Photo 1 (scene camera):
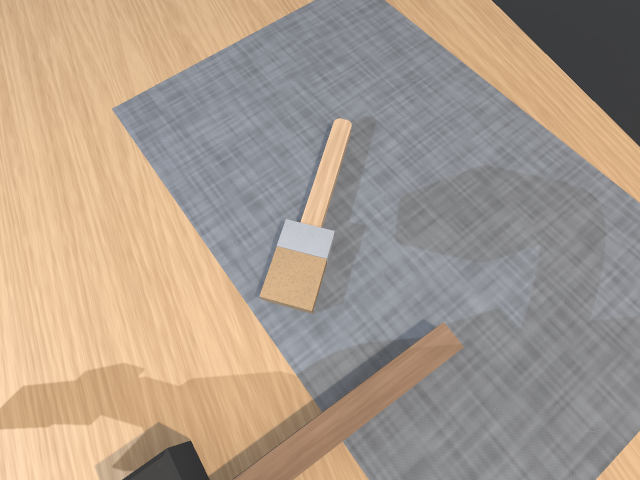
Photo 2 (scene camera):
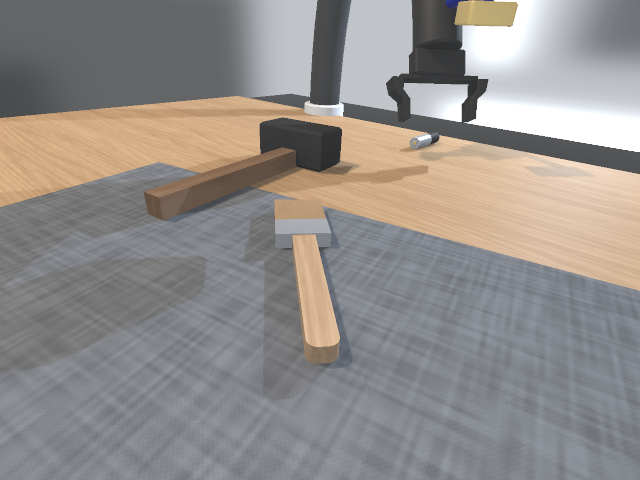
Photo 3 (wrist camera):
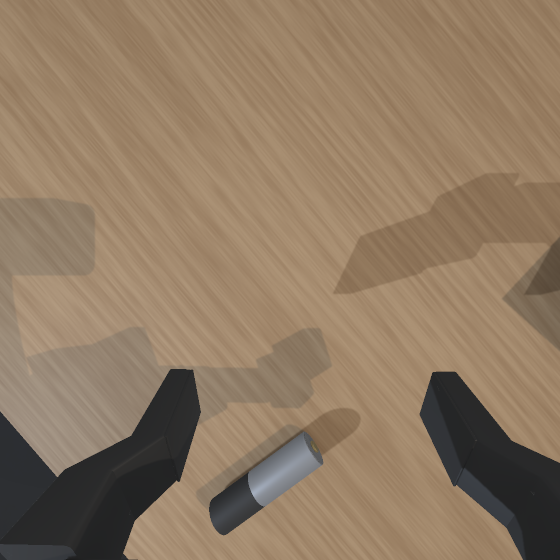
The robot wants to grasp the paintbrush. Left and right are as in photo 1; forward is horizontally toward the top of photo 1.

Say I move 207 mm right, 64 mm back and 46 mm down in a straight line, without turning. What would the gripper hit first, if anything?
The mallet
